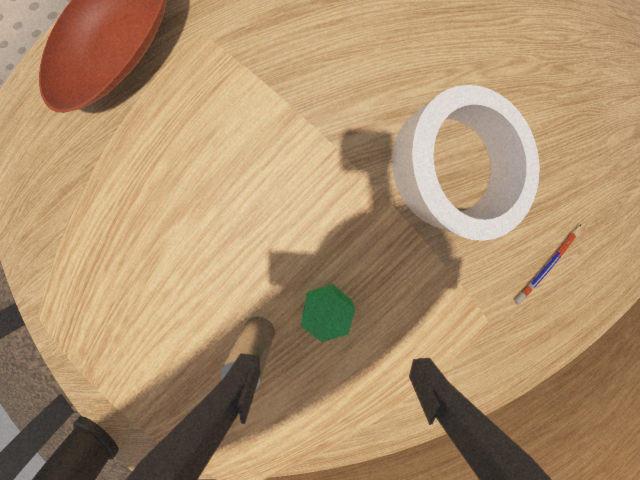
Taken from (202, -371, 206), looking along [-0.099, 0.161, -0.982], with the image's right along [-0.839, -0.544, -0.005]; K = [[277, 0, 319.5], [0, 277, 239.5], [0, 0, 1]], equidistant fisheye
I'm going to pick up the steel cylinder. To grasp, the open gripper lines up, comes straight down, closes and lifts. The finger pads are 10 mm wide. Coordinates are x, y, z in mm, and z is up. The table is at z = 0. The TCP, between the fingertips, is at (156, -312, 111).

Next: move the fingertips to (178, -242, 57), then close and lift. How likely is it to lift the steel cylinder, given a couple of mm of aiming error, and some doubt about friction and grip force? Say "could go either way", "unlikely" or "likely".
likely

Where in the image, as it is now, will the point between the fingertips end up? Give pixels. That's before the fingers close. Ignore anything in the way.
(248, 372)

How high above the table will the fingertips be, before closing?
57 mm
